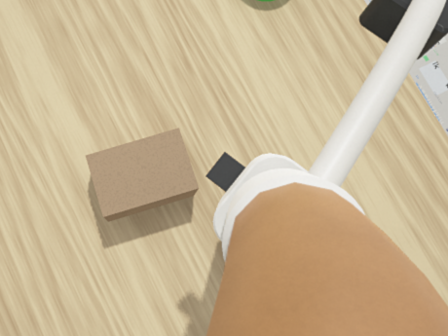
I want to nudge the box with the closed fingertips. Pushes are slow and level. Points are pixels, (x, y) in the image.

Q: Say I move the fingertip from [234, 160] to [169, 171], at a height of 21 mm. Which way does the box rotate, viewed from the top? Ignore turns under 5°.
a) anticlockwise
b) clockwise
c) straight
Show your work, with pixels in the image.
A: In the image, it goes mostly left.
The center of mass is at [142, 176].
The push's line passes through the center of mass.
Pushing left, through the center of mass, slides it with almost no turn.
Answer: c
